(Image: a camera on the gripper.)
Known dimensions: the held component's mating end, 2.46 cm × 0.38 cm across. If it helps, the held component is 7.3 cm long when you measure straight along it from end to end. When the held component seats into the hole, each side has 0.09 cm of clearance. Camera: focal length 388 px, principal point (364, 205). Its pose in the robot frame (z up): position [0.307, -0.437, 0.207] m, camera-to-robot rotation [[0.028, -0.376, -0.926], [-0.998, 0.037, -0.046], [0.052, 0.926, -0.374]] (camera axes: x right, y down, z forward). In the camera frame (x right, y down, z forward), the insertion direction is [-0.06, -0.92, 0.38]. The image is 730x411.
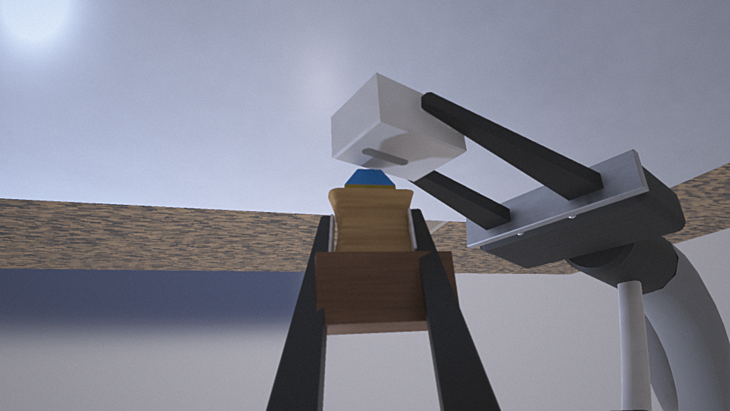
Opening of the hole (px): (386, 157)
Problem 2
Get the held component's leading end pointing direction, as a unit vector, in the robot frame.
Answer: [-0.02, 0.00, -1.00]
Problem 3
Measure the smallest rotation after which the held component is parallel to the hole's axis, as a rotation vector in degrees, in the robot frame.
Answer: [0, -1, 0]
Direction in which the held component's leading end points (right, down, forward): [-0.06, -0.92, 0.39]
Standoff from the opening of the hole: 1 mm
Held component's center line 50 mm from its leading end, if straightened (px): (376, 272)
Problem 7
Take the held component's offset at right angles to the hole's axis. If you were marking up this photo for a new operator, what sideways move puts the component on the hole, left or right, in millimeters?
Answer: Right, 9 mm
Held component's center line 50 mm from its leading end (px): (376, 272)
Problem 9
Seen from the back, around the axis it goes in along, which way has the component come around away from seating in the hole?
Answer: Counterclockwise
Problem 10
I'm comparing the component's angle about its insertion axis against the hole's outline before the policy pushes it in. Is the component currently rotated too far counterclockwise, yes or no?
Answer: Yes.
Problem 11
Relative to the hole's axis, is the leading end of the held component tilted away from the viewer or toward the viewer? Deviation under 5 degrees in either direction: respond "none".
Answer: none
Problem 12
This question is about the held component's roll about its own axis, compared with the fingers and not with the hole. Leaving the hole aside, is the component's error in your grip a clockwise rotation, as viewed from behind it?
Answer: Yes
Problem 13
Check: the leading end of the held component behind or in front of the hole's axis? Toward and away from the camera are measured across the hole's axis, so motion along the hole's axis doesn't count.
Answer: Behind
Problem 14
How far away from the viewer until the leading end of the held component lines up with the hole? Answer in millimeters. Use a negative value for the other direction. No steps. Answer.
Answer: -9
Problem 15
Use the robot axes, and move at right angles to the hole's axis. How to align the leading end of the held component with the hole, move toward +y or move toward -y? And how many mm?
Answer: -y, 8 mm
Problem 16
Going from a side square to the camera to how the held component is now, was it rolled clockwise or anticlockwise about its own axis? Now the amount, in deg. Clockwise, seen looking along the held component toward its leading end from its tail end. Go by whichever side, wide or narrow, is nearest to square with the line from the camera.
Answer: Clockwise, 12.1 degrees
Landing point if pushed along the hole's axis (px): (369, 168)
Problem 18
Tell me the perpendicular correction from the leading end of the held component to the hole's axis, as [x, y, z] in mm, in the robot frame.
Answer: [10.1, -7.6, -0.1]
